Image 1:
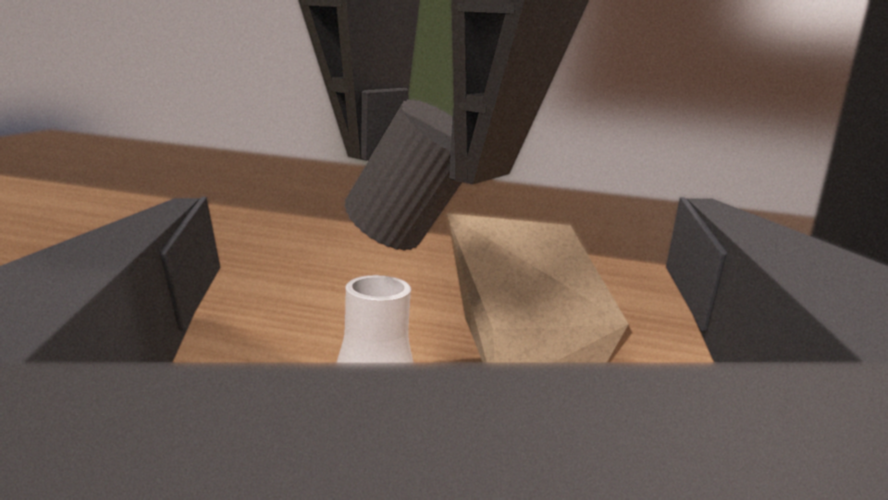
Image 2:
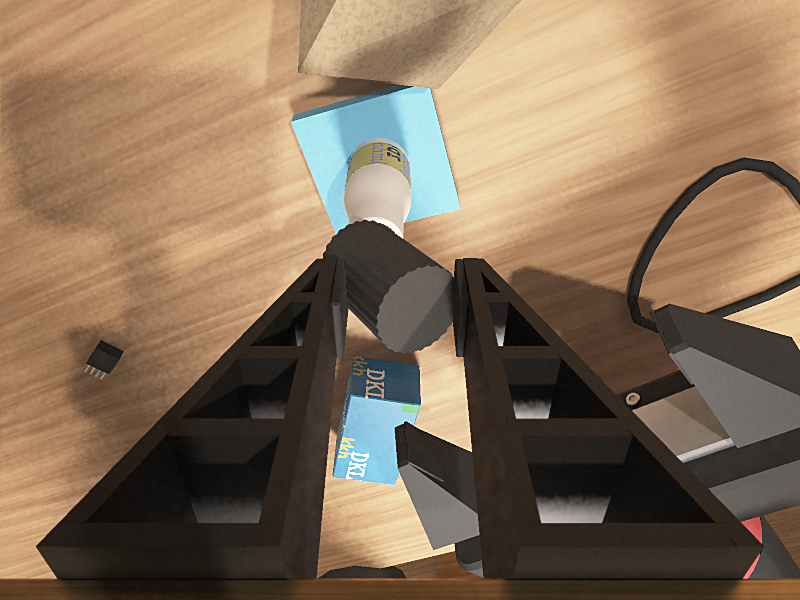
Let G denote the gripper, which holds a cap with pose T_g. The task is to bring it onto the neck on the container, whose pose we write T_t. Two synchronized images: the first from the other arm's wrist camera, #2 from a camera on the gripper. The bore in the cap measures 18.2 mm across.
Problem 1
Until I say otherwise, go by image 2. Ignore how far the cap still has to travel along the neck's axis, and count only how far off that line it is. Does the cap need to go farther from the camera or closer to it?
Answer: Farther from the camera, by 4.4 mm.

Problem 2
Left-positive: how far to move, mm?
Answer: -3.8 mm

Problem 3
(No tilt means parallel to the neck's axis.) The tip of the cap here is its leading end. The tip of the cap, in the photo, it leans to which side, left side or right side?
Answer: left

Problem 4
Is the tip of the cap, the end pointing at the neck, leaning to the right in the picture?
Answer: No

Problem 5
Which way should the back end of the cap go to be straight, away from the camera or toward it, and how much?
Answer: Away from the camera, 9.6 degrees.

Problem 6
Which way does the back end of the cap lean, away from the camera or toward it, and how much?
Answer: Toward the camera, 9.6 degrees.
